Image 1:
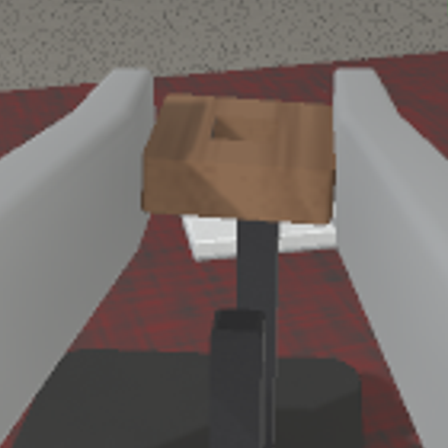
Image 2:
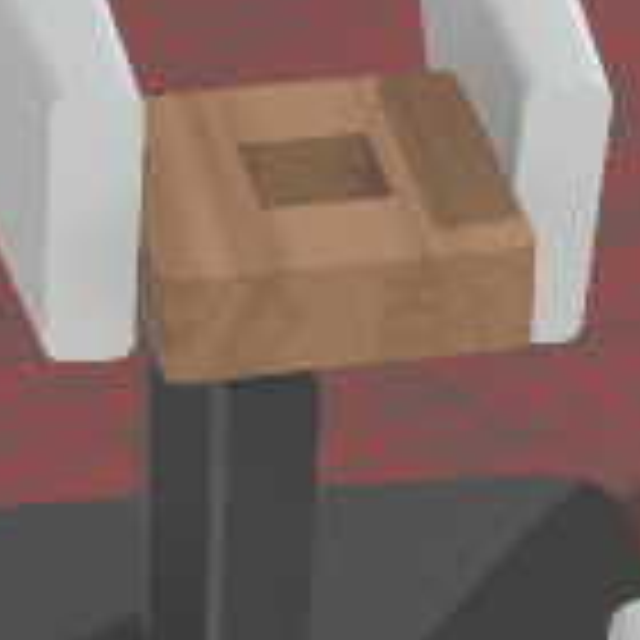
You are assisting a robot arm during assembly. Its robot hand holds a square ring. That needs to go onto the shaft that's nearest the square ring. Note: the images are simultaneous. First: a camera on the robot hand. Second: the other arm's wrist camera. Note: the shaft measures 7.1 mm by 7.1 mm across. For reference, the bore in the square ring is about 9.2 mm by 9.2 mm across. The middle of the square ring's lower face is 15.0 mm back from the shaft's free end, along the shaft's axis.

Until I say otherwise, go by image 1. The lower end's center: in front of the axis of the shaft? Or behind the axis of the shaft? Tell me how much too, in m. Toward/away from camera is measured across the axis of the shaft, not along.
Behind, 0.0130 m

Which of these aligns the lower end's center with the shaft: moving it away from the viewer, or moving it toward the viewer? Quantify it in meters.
Toward, 0.0130 m

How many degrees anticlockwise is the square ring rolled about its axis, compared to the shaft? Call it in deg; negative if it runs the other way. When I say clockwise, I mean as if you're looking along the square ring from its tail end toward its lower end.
1

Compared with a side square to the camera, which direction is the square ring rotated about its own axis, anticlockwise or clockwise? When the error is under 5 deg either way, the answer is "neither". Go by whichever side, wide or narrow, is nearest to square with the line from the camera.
neither
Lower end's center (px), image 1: (242, 181)
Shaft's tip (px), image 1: (238, 319)
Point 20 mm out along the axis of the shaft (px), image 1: (239, 186)
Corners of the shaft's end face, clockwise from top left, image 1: (220, 308), (259, 309), (256, 331), (216, 329)
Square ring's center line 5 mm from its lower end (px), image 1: (243, 149)
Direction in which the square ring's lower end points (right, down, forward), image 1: [-0.08, 0.94, 0.32]
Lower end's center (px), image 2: (315, 272)
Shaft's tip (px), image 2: (267, 358)
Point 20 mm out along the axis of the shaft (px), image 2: (276, 122)
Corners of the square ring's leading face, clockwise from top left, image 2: (107, 201), (451, 167), (536, 348), (164, 388)
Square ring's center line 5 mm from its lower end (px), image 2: (315, 210)
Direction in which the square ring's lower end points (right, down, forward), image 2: [-0.02, 0.79, 0.61]
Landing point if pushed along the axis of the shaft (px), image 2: (306, 451)
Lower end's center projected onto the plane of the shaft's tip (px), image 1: (241, 273)
